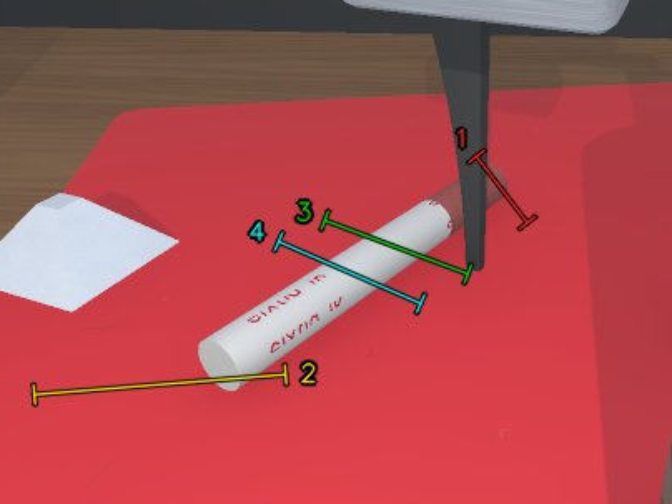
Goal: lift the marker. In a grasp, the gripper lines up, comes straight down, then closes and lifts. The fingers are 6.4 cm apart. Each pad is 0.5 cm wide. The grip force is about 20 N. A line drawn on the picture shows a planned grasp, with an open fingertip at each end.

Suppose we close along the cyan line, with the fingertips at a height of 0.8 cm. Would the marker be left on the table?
No.
